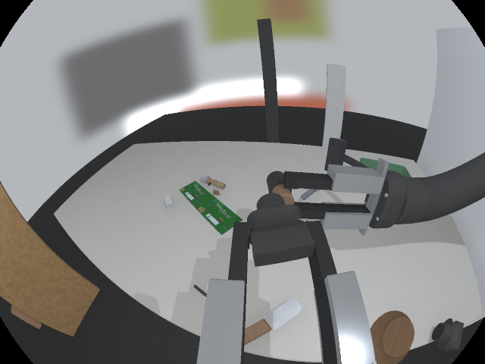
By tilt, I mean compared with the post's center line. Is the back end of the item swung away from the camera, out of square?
Yes
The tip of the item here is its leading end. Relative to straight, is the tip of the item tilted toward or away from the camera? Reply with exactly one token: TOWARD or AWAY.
TOWARD
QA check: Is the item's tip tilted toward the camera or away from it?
The tip is tilted 6° toward the camera.
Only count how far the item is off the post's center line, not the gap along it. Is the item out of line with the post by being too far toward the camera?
Yes
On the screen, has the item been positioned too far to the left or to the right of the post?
It has been positioned too far to the left.
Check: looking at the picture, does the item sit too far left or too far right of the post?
Too far left
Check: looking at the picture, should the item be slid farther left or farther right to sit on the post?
Farther right
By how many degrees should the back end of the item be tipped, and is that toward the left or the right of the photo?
3°, toward the left.
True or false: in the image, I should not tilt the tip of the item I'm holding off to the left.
True
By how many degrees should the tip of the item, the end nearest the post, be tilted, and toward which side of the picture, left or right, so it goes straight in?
3° to the right
